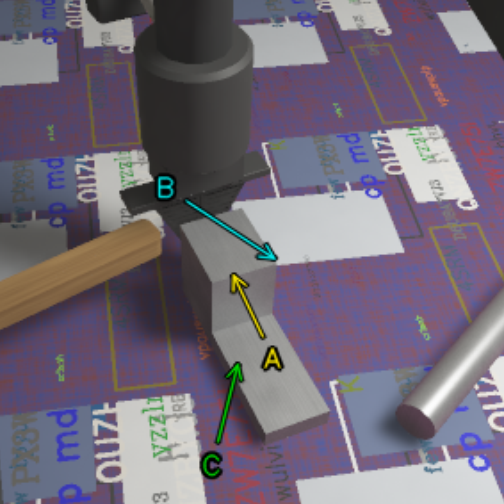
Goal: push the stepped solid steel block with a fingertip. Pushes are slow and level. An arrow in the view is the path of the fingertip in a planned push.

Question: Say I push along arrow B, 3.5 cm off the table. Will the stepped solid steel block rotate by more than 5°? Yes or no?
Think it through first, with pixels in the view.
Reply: The push goes from (186, 201) to (274, 258).
In the view, it goes mostly right.
The center of mass is at (237, 302). Projected to the push's height, it's at (237, 290).
The push's line passes above the center of mass.
Pushing right, above the center of mass, turns it clockwise.
Answer: Yes
